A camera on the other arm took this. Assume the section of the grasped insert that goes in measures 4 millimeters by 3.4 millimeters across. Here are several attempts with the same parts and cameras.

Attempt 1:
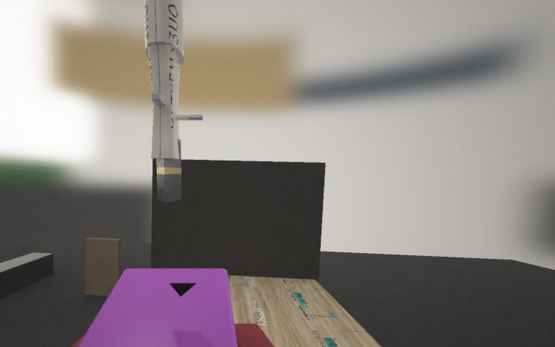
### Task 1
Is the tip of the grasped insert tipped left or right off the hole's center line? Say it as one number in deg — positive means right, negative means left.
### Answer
-1

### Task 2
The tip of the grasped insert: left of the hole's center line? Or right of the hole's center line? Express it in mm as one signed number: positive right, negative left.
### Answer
-1.8

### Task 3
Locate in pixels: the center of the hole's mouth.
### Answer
[182, 287]

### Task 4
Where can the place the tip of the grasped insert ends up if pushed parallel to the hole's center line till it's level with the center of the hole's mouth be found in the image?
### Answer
[171, 284]

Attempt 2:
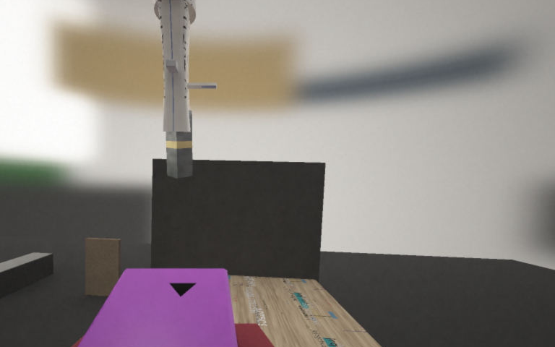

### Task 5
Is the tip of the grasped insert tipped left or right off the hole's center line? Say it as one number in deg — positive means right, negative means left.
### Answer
0

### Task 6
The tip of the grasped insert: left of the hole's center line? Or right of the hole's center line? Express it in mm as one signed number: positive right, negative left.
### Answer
0.0

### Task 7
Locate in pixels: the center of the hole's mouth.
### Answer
[182, 287]

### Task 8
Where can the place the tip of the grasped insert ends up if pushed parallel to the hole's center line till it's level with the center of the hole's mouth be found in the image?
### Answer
[182, 287]

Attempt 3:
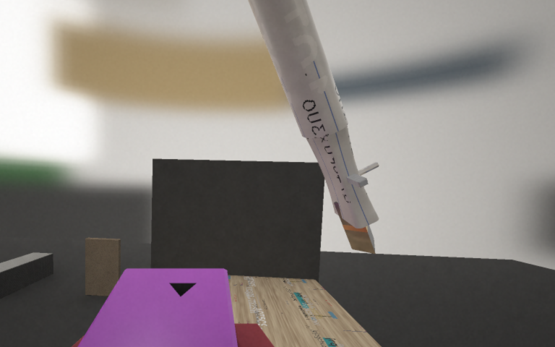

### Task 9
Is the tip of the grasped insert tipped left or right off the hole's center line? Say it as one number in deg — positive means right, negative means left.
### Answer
+26

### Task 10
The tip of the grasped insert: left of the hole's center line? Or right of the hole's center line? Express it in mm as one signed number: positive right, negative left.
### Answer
+29.5

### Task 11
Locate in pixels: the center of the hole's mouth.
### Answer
[182, 287]

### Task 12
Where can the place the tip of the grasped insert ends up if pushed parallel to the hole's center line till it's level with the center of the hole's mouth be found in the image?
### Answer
[360, 285]

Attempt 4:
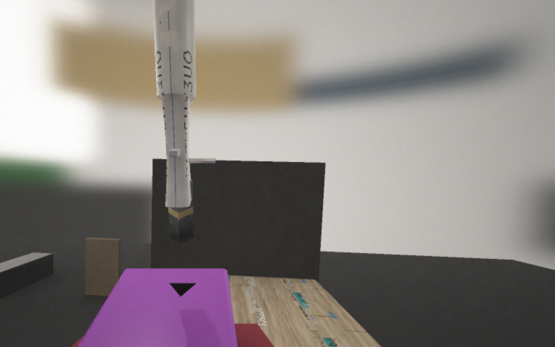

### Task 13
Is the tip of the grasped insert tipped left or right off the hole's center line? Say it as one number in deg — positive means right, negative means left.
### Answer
0

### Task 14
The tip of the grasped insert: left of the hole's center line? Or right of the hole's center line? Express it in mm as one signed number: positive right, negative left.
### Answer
0.0

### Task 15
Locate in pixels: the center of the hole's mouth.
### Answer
[182, 287]

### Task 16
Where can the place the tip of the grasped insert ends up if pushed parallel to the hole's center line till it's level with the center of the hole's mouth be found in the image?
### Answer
[182, 287]

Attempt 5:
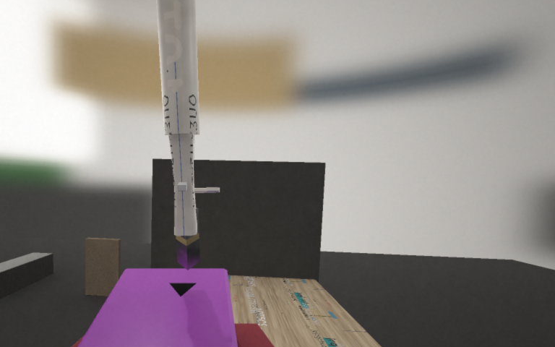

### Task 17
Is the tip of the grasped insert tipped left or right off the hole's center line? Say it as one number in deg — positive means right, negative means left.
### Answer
+1

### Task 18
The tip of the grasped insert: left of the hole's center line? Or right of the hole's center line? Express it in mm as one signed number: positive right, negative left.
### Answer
+1.1

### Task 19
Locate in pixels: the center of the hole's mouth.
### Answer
[182, 287]

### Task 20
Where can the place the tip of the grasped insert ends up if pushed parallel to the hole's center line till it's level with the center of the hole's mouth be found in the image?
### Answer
[188, 283]

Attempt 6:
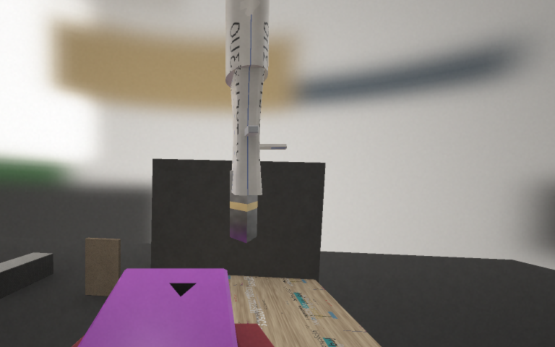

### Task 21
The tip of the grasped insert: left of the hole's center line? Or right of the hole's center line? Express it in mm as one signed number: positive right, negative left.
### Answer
+9.5

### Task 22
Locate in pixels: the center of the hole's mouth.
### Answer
[182, 287]

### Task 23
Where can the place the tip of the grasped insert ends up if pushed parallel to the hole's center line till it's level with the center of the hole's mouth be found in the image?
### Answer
[241, 305]
